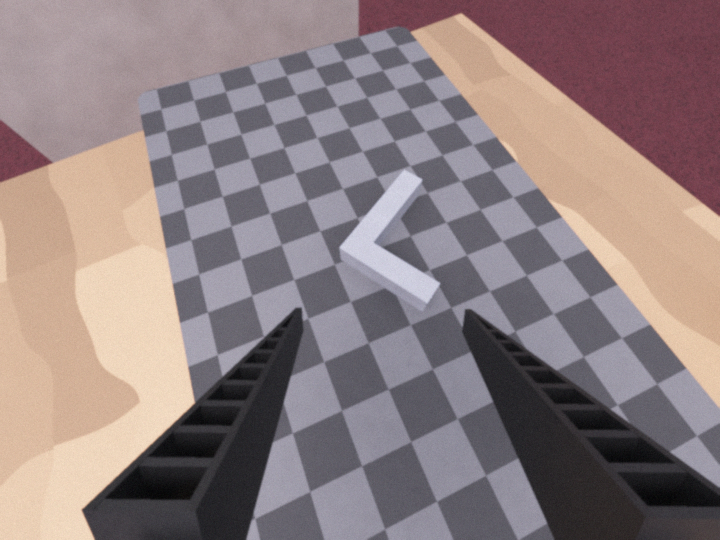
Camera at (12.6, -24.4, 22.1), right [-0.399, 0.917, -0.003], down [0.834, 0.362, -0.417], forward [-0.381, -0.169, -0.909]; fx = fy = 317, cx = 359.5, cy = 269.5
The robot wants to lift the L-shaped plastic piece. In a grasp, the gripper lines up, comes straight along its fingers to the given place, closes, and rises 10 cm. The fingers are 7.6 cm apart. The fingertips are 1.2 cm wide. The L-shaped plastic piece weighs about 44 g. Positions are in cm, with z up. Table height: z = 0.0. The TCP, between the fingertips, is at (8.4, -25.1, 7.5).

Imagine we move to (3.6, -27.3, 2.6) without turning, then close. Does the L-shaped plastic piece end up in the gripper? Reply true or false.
false
